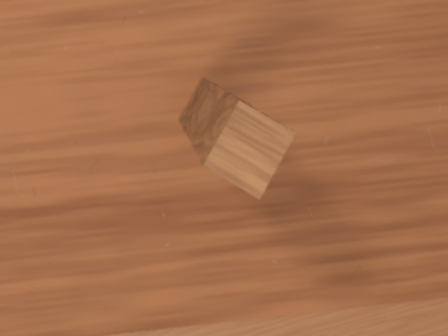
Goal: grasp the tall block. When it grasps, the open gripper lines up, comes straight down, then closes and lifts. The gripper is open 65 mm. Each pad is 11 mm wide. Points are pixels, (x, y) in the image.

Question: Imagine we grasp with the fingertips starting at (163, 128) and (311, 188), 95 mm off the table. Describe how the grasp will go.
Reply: It's held firmly, and lifts cleanly.
